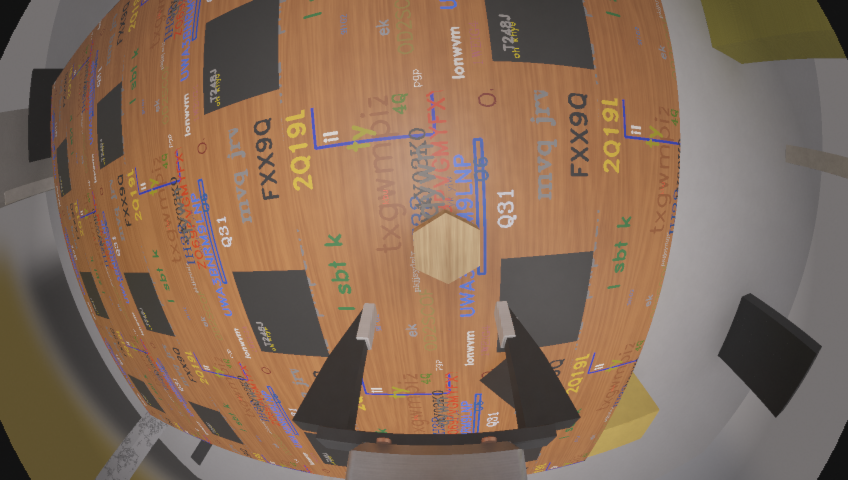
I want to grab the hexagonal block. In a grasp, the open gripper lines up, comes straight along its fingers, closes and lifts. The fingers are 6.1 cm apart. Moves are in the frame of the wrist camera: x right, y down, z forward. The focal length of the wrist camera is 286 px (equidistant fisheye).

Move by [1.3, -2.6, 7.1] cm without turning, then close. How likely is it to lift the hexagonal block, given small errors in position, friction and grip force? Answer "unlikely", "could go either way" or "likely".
could go either way
